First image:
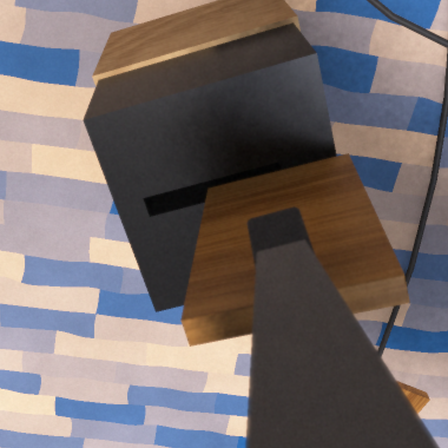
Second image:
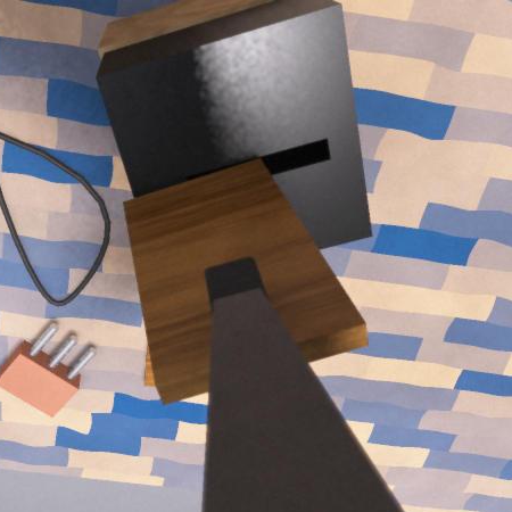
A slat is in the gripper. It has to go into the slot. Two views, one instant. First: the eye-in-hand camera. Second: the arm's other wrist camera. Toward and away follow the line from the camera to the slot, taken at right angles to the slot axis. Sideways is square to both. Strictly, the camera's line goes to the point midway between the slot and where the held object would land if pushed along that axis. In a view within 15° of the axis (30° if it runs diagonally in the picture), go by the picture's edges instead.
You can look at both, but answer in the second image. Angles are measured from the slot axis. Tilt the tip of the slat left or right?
Right
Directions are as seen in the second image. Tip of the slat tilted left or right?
Left
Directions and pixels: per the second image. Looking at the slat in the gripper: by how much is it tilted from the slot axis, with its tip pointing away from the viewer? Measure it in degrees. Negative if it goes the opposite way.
-8
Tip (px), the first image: (279, 180)
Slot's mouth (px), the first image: (213, 190)
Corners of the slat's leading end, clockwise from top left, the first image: (208, 188), (348, 153), (352, 172), (213, 206)
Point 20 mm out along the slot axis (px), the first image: (216, 222)
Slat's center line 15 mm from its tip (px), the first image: (281, 198)
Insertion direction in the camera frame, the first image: [0.00, -0.47, 0.88]
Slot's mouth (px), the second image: (257, 168)
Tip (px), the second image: (193, 188)
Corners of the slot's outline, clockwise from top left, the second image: (185, 177), (327, 138), (330, 159), (190, 197)
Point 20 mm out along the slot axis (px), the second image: (270, 194)
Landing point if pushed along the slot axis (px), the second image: (192, 184)
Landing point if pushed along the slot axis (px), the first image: (277, 175)
